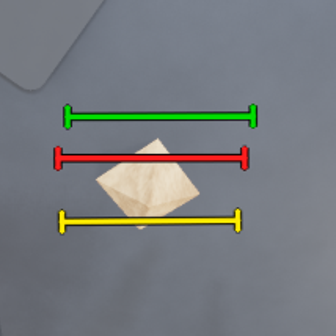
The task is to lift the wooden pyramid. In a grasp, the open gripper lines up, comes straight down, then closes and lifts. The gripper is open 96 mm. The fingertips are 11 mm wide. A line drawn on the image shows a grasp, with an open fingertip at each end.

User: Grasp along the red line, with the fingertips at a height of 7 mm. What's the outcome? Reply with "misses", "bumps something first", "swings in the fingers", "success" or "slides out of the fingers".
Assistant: slides out of the fingers
